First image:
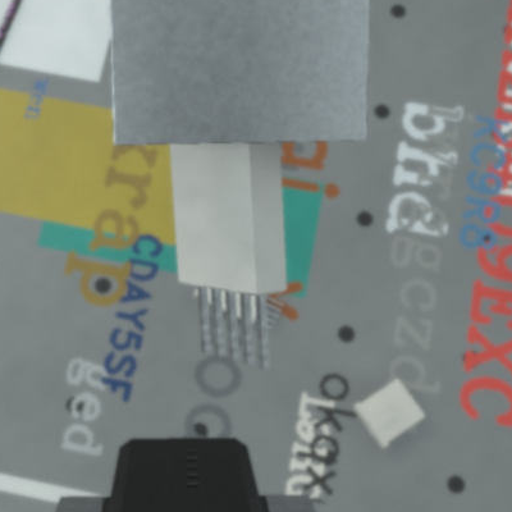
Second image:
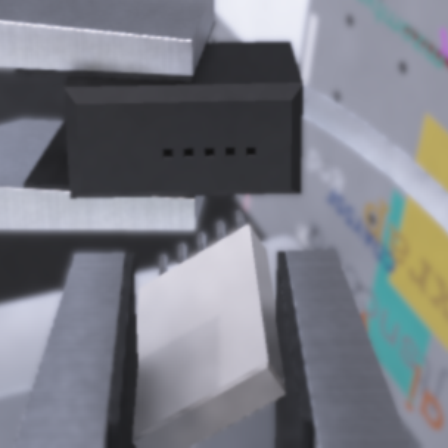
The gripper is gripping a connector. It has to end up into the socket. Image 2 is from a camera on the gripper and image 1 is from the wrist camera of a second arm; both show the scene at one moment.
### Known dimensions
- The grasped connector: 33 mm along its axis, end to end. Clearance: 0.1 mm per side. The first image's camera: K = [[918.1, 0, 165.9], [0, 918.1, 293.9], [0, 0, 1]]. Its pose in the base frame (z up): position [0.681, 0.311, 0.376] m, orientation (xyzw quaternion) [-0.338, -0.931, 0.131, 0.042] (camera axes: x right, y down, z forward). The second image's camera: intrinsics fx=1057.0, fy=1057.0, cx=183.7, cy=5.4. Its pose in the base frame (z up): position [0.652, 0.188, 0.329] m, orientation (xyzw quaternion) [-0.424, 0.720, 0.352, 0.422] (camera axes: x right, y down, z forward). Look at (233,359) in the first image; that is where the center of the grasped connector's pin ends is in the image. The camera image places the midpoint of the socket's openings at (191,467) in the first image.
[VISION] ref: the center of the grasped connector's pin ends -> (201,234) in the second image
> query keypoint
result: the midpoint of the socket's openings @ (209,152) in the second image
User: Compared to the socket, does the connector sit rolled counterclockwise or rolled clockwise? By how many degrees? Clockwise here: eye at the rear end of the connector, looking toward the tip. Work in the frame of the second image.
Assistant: counterclockwise, 32°

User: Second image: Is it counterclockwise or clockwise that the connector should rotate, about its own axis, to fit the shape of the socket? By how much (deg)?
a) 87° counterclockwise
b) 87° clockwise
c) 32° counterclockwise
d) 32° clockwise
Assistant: d

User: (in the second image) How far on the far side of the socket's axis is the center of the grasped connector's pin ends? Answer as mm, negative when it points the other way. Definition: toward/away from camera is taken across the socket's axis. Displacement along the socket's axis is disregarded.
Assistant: 4.3

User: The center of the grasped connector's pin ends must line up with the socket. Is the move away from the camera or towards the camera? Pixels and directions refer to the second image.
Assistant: towards

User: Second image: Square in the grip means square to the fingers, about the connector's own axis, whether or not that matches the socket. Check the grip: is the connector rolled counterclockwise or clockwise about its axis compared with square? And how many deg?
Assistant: counterclockwise, 32°

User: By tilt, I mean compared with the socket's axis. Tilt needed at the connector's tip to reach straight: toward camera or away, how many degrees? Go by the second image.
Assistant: Toward, 3°

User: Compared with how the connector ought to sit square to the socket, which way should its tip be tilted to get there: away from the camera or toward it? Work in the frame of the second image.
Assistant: Toward it
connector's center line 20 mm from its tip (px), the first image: (222,161)
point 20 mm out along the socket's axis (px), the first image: (190,278)
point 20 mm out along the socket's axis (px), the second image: (215,237)
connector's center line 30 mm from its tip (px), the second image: (208,399)
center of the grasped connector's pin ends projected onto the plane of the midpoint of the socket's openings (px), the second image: (199,184)
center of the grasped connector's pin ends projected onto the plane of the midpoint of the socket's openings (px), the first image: (233,471)
